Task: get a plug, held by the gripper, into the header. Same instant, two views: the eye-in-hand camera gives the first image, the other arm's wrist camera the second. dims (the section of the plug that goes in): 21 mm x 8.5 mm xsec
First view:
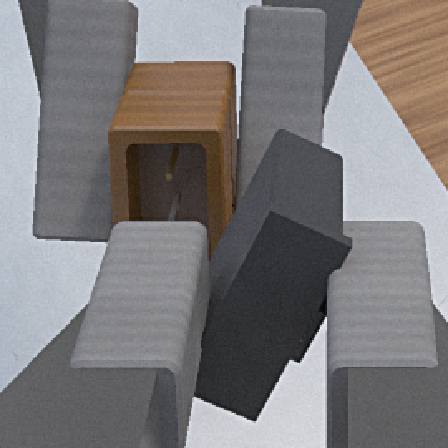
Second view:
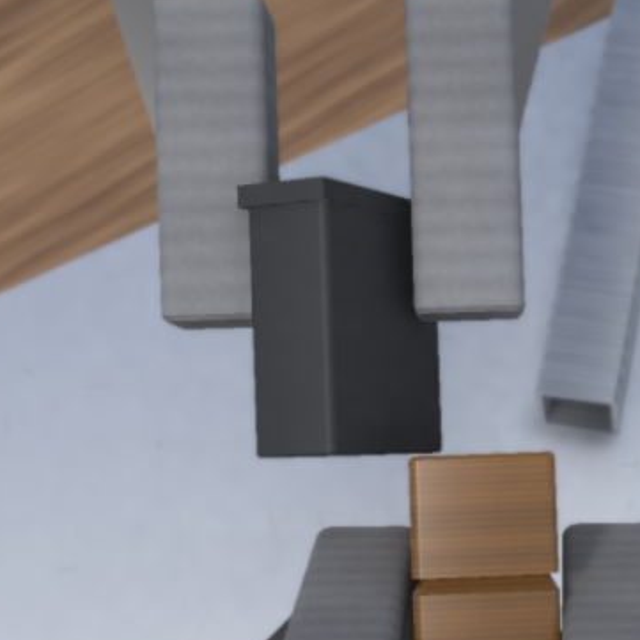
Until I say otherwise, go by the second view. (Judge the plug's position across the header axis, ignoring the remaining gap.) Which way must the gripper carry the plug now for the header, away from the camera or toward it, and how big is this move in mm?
Away from the camera, 1.3 mm.

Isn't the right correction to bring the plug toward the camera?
No

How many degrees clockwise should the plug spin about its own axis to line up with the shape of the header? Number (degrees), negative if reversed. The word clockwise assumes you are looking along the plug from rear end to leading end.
-27

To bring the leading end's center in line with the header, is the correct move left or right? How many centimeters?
1.21 cm right

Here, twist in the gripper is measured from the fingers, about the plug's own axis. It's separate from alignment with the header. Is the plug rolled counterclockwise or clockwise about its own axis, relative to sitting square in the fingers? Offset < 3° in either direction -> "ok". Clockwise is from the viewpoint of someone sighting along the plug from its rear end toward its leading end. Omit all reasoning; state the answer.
Clockwise

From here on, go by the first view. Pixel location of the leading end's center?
[272, 216]

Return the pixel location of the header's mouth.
[169, 229]

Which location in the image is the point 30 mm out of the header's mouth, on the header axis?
[137, 360]

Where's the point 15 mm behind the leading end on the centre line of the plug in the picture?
[266, 275]

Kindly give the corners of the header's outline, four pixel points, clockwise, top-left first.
[124, 143], [205, 142], [212, 312], [134, 312]

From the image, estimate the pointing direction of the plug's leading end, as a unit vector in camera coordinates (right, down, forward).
[0.00, -0.36, 0.93]

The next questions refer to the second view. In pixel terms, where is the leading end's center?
[354, 455]

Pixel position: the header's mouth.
[481, 454]

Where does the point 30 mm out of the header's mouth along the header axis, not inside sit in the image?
[470, 144]

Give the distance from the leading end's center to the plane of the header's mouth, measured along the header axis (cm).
0.03

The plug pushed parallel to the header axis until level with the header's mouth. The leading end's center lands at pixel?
[354, 458]

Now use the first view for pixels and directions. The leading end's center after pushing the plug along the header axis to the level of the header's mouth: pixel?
[272, 215]
